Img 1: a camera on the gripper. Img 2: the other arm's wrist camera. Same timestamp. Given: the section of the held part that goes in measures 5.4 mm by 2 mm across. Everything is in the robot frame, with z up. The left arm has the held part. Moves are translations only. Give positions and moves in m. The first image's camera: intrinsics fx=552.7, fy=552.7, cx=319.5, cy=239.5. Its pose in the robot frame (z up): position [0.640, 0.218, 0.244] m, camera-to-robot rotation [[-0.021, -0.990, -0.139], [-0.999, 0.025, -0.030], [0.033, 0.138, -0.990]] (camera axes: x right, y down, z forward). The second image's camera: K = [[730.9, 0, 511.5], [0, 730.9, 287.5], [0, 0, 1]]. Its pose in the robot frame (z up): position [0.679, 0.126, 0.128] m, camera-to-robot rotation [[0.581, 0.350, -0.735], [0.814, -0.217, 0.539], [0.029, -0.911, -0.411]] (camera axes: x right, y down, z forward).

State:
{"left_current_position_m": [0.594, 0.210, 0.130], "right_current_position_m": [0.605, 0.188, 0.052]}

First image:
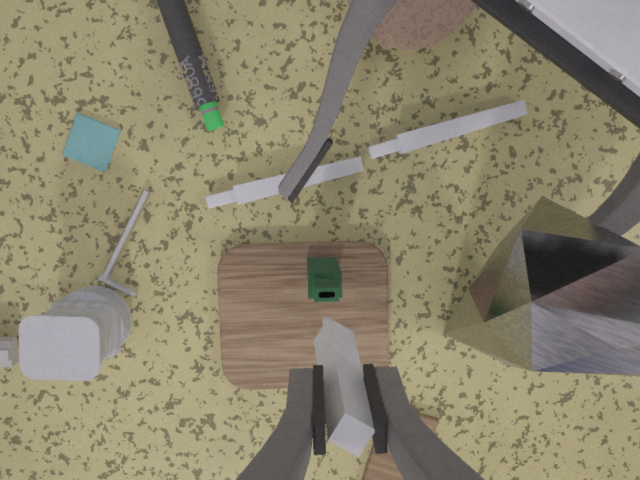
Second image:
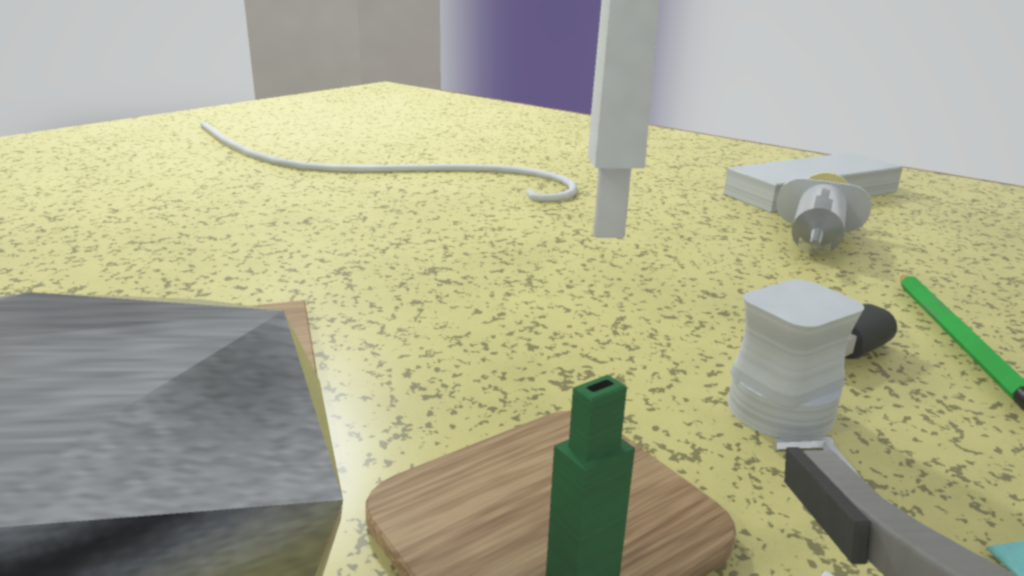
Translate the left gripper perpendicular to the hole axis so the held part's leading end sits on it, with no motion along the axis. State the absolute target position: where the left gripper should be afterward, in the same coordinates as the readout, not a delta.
[0.595, 0.210, 0.130]
